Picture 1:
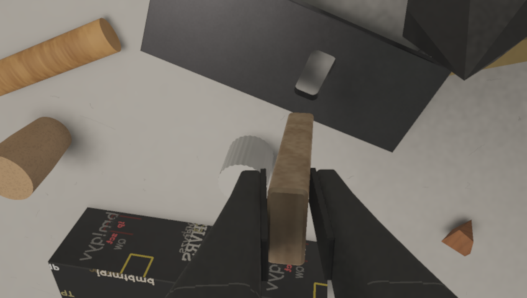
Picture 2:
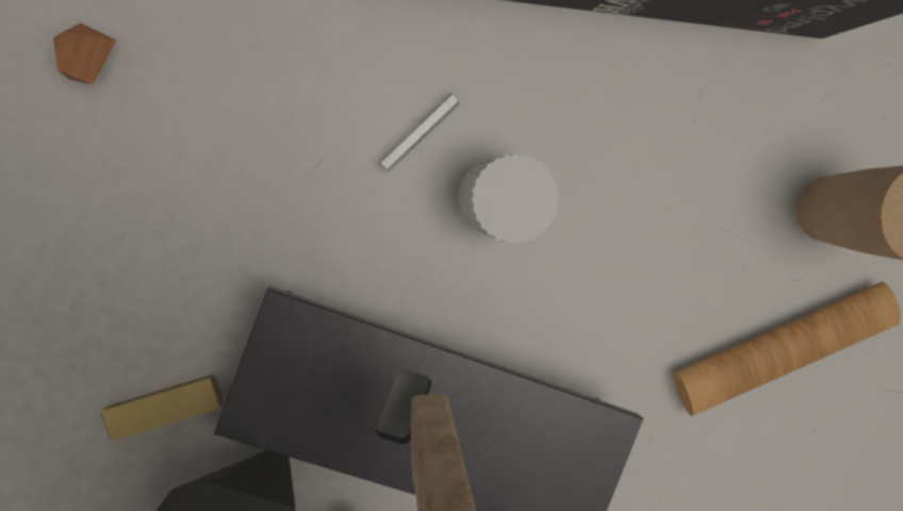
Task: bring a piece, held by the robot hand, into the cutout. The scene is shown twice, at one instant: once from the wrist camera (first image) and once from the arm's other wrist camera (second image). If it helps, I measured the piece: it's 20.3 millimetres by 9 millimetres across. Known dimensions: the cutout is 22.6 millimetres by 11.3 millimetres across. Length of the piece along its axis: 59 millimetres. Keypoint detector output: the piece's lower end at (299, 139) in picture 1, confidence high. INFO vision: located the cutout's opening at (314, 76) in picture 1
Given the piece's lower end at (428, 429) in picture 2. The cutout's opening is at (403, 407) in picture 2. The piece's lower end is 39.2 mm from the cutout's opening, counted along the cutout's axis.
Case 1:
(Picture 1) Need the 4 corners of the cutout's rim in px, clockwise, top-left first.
(313, 48), (338, 58), (315, 102), (292, 92)

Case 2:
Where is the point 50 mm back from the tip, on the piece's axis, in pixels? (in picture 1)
(289, 208)

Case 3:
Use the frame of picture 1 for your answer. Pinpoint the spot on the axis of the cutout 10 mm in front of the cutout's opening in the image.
(313, 86)

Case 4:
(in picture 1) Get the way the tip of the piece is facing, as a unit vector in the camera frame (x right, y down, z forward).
[0.13, -0.37, 0.92]

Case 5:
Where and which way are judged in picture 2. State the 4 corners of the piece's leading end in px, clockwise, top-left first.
(414, 396), (444, 395), (443, 459), (414, 461)

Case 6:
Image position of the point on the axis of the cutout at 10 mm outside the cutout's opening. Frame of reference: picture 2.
(406, 418)

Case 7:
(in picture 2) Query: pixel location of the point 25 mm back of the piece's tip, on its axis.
(441, 495)

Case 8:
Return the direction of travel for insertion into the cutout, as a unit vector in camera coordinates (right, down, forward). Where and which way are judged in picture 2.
[-0.15, -0.10, 0.98]

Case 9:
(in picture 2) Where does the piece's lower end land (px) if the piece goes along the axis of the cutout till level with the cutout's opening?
(414, 383)

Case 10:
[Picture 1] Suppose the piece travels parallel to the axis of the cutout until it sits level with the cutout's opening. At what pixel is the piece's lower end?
(305, 90)

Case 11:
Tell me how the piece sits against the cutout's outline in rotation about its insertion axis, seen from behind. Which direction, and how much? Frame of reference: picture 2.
Counterclockwise, 21.9 degrees

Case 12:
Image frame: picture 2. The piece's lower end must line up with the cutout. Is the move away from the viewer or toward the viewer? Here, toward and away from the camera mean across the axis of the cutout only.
Away

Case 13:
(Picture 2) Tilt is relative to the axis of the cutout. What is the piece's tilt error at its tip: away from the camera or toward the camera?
The tip is off by 12.7° toward the camera.

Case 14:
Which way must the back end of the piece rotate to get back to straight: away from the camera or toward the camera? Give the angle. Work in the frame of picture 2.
Toward the camera, 12.7°

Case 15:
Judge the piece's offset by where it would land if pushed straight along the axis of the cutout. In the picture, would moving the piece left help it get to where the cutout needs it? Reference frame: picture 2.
Yes

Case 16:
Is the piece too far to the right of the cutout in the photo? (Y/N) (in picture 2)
Y

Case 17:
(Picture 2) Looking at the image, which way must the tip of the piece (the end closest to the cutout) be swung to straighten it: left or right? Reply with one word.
left

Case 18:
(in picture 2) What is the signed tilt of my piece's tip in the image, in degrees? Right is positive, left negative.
3.4°

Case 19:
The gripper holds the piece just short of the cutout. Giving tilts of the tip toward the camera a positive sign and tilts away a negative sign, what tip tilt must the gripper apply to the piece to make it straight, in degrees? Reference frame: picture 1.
+13.2°

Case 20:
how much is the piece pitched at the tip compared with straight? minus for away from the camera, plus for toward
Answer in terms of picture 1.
-13.2°

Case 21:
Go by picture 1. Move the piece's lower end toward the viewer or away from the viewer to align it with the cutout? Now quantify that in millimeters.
Toward, 7.3 mm

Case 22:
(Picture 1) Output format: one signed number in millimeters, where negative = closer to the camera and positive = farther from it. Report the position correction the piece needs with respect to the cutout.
-7.3
